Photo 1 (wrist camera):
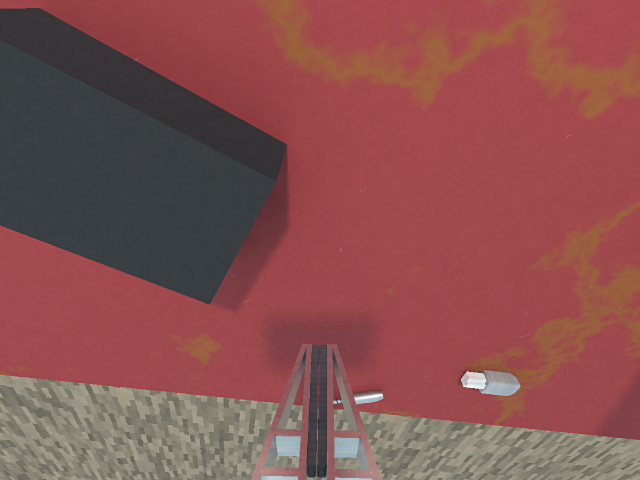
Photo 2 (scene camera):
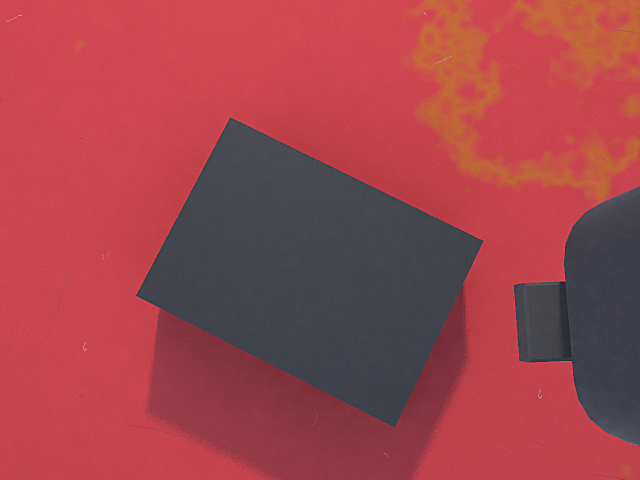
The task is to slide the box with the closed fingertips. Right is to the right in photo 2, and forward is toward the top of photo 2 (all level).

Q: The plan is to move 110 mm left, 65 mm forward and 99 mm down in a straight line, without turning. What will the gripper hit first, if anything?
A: The box
